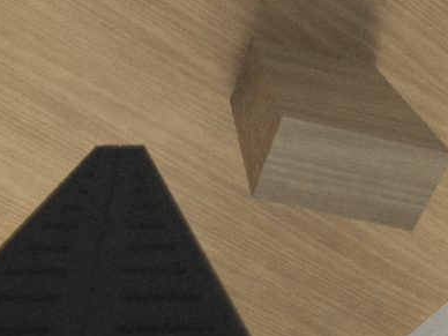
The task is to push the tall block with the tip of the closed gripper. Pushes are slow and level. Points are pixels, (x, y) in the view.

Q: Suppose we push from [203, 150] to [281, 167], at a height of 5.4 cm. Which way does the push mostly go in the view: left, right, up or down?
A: right

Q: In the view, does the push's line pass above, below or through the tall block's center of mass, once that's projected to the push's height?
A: Below it

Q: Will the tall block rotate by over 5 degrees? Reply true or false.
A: true
